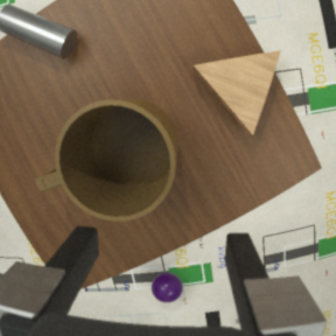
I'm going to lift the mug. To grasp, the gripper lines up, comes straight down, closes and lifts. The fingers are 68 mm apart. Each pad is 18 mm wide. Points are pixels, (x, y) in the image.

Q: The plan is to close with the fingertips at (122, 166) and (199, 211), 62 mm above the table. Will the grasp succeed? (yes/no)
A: yes
